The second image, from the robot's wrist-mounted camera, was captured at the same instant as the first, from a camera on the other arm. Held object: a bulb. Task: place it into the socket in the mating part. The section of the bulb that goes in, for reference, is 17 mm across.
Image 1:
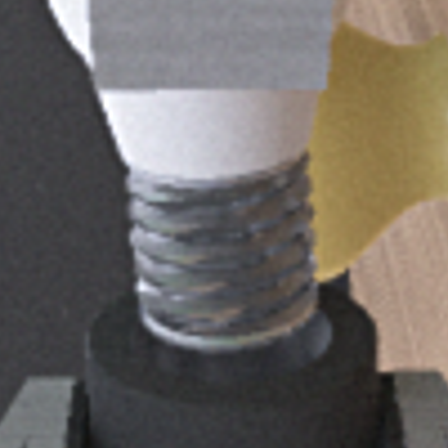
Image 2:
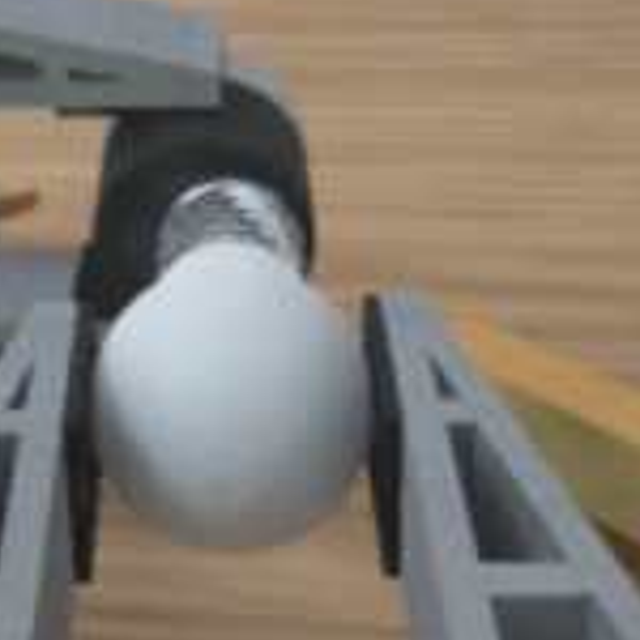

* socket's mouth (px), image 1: [231, 331]
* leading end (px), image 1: [229, 309]
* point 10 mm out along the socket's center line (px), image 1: [228, 230]
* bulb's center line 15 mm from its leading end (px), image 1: [217, 160]
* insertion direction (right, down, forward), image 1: [0.04, 0.95, 0.32]
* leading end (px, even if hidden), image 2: [231, 242]
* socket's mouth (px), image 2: [203, 241]
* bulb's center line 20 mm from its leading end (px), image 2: [231, 328]
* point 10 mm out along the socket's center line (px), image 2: [203, 285]
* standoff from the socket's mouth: 0.5 mm
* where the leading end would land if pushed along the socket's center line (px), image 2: [230, 239]
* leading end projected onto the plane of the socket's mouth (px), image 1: [229, 314]
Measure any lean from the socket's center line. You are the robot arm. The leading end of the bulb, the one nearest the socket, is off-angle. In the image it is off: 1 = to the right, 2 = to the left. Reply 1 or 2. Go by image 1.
1
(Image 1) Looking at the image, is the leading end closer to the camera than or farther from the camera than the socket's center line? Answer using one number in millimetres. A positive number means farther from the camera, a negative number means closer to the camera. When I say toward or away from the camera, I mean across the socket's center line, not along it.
3.2
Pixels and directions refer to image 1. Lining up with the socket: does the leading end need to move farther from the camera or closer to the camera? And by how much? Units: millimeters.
3.2 mm closer
